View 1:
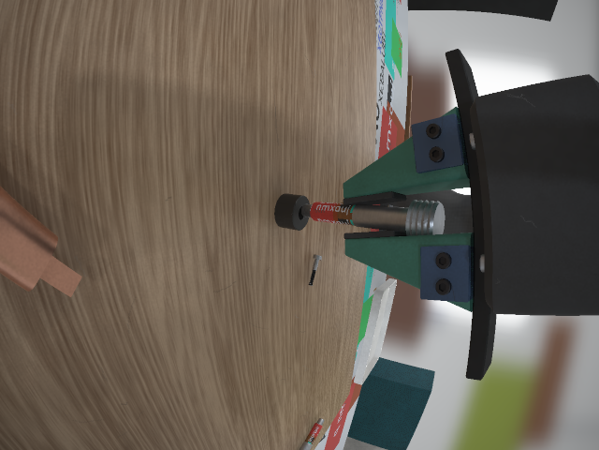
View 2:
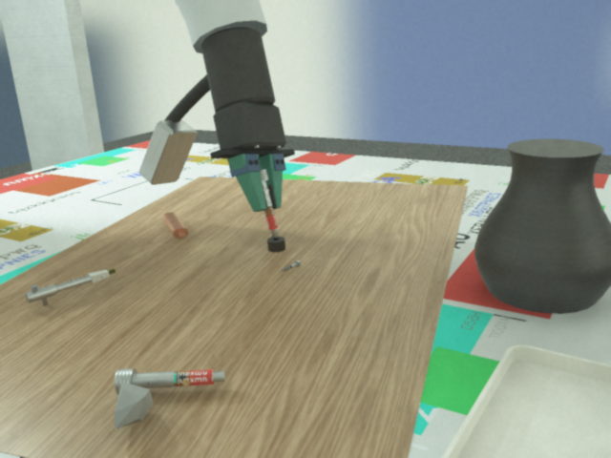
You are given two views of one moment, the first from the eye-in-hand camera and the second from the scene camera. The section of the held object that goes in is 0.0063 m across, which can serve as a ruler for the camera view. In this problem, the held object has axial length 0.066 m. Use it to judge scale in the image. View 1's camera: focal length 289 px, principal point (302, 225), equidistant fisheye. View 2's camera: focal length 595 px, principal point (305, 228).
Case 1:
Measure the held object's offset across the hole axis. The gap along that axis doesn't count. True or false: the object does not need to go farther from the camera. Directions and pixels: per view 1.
False
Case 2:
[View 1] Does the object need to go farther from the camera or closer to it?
Farther from the camera, by 1.8 mm.
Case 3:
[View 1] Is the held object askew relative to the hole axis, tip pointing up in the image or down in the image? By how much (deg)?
Down, 2.2 deg
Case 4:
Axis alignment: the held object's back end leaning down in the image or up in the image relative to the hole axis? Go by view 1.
Up
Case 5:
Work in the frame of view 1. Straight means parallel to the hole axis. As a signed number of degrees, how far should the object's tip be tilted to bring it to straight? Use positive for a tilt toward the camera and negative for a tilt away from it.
+15.3°
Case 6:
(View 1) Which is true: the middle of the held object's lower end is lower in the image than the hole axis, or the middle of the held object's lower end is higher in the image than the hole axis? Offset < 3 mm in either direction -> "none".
none
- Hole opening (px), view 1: (302, 213)
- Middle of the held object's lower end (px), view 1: (305, 210)
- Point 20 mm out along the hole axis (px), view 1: (339, 218)
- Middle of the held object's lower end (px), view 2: (275, 235)
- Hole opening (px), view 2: (276, 239)
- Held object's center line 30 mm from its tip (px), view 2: (267, 206)
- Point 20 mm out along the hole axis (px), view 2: (274, 219)
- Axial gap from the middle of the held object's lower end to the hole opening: 2.5 mm
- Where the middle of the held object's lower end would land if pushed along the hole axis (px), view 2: (275, 238)
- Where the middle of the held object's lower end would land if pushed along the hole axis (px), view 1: (300, 209)
